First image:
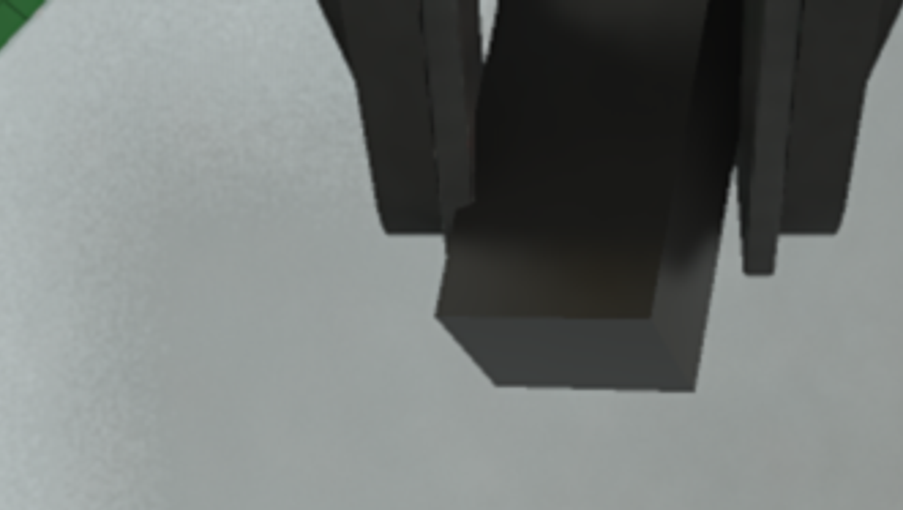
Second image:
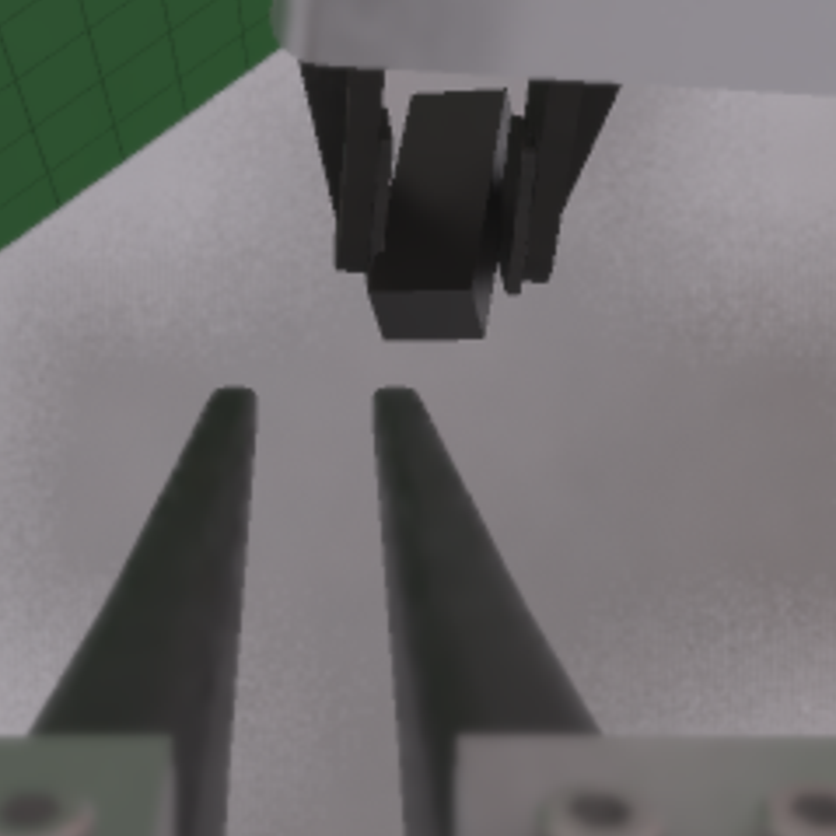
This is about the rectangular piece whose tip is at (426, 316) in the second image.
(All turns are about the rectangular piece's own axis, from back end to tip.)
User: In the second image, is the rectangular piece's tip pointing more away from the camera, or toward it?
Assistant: Toward

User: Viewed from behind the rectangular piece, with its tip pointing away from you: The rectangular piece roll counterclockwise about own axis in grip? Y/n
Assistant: No

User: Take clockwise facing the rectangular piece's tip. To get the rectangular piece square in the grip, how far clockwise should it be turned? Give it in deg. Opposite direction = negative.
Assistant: 18.2

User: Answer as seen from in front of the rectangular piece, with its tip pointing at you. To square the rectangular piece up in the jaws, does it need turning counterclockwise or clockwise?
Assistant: Clockwise
